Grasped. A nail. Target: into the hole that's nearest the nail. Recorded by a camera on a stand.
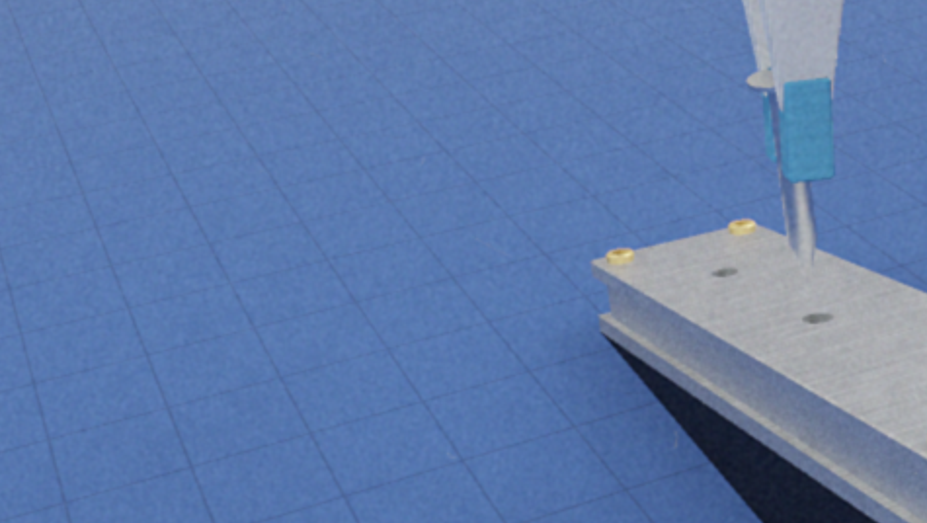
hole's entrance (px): [817, 318]
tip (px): [807, 279]
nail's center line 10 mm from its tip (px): [801, 231]
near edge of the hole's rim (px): [818, 323]
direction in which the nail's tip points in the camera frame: [0.17, 0.86, 0.48]
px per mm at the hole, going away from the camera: 1.7
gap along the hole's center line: 7.9 mm
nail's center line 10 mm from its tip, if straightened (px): [803, 229]
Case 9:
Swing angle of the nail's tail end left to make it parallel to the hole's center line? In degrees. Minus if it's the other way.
-2.1
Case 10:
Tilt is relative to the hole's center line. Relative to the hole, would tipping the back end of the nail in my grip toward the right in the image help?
Yes
